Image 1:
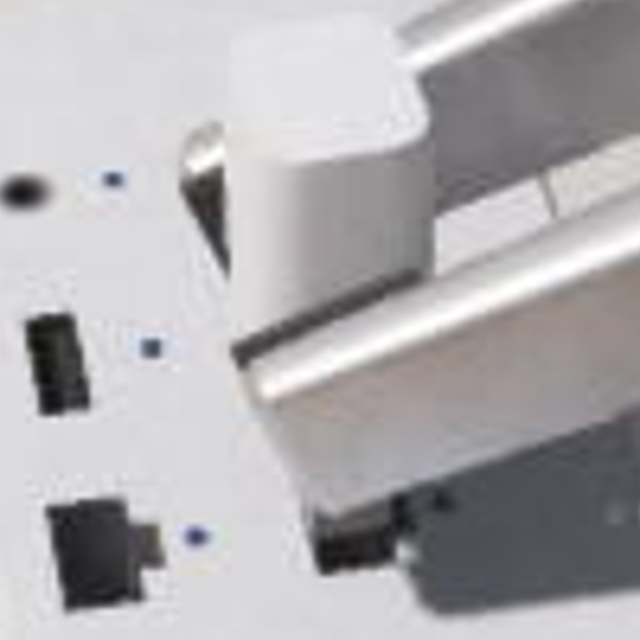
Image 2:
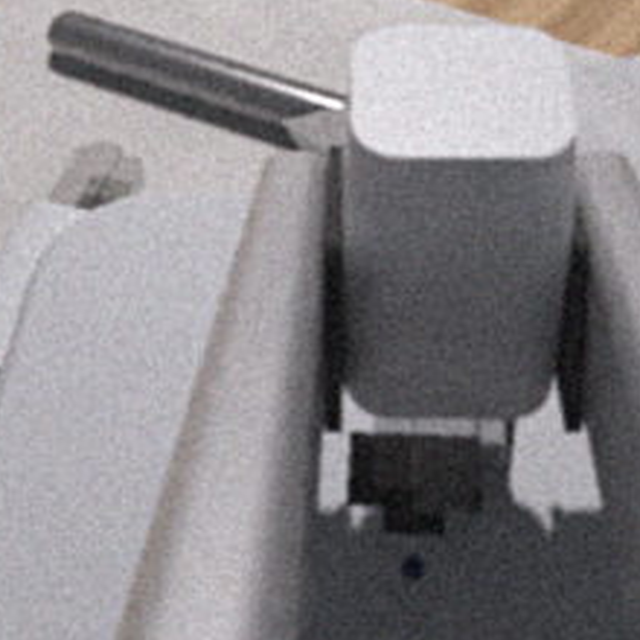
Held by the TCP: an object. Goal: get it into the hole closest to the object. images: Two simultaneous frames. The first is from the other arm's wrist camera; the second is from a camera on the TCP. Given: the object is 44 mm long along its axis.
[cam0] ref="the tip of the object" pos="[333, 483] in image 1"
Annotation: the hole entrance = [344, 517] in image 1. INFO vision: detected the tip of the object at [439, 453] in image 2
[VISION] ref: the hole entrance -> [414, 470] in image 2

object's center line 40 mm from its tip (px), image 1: [326, 125]
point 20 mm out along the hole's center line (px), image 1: [349, 351]
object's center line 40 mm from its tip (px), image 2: [458, 126]
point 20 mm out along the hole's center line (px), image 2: [418, 332]
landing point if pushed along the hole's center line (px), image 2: [439, 465]
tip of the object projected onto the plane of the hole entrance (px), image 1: [333, 498]
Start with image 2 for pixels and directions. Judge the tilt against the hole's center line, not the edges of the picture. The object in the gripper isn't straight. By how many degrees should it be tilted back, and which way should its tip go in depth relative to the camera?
2°, tip away from the camera
